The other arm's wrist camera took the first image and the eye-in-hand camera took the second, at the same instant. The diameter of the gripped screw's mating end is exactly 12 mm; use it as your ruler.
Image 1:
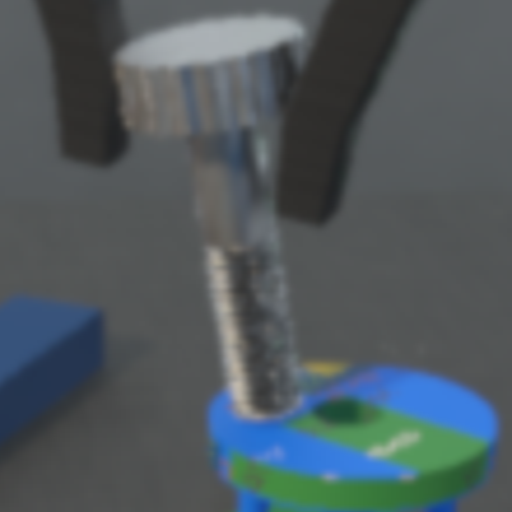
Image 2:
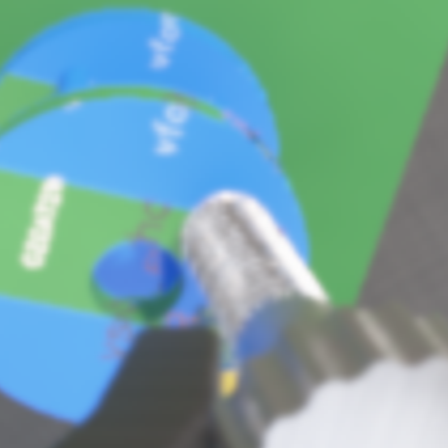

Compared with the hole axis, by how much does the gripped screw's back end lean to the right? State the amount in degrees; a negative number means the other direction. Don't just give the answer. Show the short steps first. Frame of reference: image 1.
Tip at [268, 409]
50 mm back along its center line: [218, 108]
If it were straight, that would be at [274, 105]
The difference has a component of 55.9 px to the left
At about 6.5 px/mm, that's 55.9 / 6.5 = 8.6 mm
Its back end leans asin(8.6 / 50) = 10° that way, so its tip points to the right
So: -10
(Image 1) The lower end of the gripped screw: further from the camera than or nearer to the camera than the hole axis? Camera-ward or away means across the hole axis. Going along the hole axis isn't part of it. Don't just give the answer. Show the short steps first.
Image 1: tip at [268, 409], hole at [347, 411]
Image 2: tip at [225, 234], hole at [137, 283]
Let g be the gap along the axis, d the offset away from image 1's camera, and s the offset to the right in image 1
s ≈ -13.4 mm
In image 1 it looks -0.1 mm out along the axis: 0.92 g + 0.38 d + 0.01 s = -0.1
In image 2 it looks -6.2 mm out along the axis: 0.49 g + 0.8 d + 0.34 s = -6.2
Solving: g = 1.2 mm, d = -2.8 mm
So: Nearer
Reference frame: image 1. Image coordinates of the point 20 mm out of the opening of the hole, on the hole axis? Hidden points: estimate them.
[352, 297]
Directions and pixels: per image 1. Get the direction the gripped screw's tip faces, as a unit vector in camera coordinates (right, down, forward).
[0.15, 0.85, 0.50]
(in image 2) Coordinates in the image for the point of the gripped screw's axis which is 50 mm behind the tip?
[352, 446]
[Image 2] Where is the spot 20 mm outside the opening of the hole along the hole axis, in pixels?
[137, 368]
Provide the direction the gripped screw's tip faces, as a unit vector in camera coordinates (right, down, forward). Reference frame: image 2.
[-0.28, -0.27, 0.92]
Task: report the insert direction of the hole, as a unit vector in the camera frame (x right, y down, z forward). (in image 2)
[-0.12, -0.34, 0.93]
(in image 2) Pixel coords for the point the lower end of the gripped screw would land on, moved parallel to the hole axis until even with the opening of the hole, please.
[224, 230]
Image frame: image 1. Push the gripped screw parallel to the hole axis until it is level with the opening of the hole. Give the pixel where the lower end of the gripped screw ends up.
[267, 415]
